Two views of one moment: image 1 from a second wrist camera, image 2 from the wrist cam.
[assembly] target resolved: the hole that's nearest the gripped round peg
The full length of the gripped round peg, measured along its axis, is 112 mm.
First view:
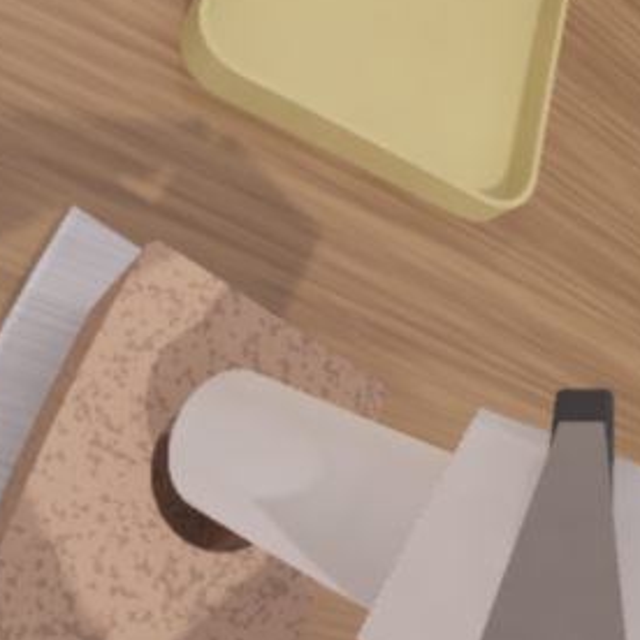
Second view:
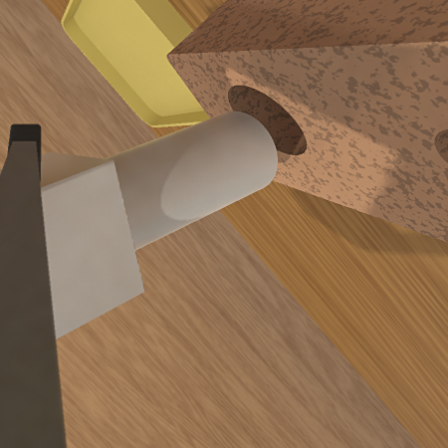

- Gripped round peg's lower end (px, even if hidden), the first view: (222, 438)
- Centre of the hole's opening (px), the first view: (221, 476)
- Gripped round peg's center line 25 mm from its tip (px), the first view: (306, 481)
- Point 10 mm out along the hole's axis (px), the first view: (239, 471)
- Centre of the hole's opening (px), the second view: (264, 120)
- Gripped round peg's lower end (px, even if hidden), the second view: (245, 149)
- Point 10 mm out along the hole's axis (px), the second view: (242, 141)
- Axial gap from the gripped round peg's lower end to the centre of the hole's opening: 9.2 mm
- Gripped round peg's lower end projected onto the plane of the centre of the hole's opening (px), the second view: (264, 131)
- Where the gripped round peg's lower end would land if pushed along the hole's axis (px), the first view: (206, 444)
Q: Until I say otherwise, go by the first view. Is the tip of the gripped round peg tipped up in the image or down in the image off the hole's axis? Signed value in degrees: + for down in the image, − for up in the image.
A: -29
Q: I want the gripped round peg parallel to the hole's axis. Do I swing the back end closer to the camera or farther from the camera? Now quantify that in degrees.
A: 11 degrees closer
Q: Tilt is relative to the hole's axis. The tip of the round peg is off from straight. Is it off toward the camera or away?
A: toward
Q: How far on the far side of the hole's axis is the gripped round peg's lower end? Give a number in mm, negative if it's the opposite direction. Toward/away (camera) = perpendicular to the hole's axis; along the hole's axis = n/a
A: -1.1
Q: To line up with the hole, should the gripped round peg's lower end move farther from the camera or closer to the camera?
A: Farther
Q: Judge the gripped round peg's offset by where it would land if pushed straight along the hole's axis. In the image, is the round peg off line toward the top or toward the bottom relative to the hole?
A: Toward the top
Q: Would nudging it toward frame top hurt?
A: Yes
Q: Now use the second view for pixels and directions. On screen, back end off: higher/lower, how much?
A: Higher, 15°
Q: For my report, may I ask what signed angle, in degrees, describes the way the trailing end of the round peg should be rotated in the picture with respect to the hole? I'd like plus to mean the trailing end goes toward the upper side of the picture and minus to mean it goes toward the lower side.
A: -15°
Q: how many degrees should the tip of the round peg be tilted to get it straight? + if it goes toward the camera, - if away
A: +27°
